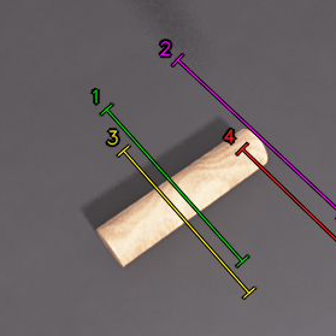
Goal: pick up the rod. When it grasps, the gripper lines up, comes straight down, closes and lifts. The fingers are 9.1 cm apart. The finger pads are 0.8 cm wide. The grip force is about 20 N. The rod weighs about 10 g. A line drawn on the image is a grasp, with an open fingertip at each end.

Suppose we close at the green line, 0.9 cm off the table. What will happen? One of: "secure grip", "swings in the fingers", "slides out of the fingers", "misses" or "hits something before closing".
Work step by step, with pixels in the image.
Open fingertips: (106, 109) and (242, 261)
Way in: clear.
The fingers overlap it by 0.9 cm from their tips.
Width at the pads: 1.6 cm
Once gripped, the pads press on it about 5° from head-on.
Weight: about 10 g
Center of mass: (185, 194), 0.1 cm horizontally from the middle of where it's gripped
The pads can hold that.
Answer: secure grip
